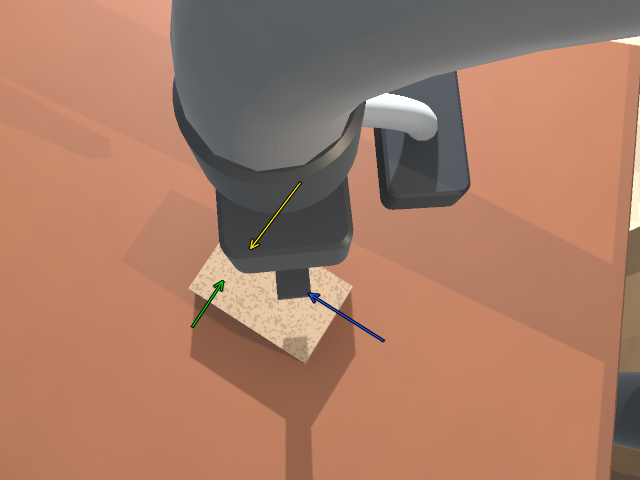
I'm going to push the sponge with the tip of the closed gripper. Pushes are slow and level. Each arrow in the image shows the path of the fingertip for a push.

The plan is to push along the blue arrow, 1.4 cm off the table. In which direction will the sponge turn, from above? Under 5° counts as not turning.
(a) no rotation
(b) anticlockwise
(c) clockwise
b

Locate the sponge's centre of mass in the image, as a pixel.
(271, 289)
